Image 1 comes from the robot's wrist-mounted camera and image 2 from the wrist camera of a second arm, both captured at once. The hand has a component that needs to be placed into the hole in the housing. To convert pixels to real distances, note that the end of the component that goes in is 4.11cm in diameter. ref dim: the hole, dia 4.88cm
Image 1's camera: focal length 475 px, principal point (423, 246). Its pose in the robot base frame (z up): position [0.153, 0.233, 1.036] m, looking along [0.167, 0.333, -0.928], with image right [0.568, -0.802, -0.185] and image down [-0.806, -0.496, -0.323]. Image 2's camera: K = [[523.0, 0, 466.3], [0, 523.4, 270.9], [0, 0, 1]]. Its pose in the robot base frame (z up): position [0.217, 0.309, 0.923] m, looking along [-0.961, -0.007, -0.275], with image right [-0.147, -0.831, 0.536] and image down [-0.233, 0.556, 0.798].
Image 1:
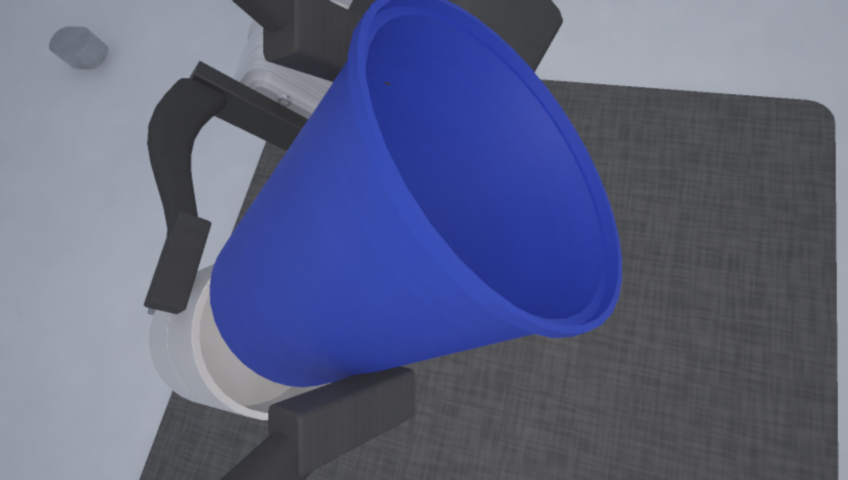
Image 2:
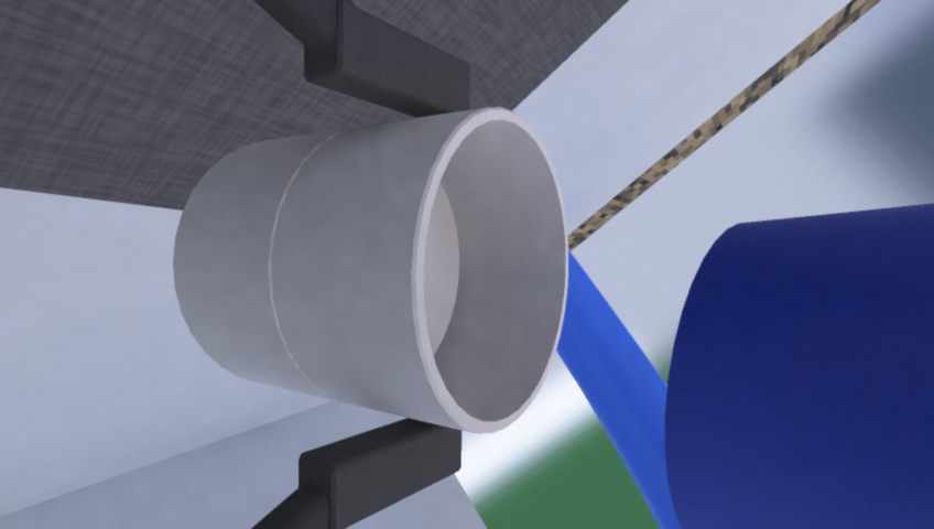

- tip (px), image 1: (299, 298)
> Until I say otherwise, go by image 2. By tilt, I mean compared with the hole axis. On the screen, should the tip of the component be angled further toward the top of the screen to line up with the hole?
No
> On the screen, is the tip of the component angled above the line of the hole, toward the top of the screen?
Yes
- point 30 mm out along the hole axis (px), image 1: (335, 323)
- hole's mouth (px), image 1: (285, 328)
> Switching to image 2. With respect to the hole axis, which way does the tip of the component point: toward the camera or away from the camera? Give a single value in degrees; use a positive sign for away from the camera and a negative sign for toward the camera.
14.7
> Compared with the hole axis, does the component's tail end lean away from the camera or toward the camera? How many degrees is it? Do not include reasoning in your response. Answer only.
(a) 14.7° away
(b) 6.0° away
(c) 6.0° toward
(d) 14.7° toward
d
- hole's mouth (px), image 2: (511, 271)
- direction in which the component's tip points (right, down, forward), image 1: [-0.65, 0.40, 0.64]
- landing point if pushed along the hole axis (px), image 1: (246, 308)
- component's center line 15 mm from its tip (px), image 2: (890, 412)
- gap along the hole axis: 0.0345 m
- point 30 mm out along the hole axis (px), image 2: (709, 279)
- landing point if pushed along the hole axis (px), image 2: (501, 352)
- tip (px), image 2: (740, 384)
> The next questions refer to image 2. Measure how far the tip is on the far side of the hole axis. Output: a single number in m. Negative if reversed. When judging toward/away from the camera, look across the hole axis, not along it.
-0.0012
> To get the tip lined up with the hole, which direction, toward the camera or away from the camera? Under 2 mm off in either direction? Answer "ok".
ok
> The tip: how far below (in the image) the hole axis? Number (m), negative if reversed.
0.0133
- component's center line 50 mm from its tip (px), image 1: (445, 198)
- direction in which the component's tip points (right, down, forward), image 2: [-0.68, -0.05, 0.73]
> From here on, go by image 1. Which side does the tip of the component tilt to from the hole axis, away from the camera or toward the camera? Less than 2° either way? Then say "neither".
toward
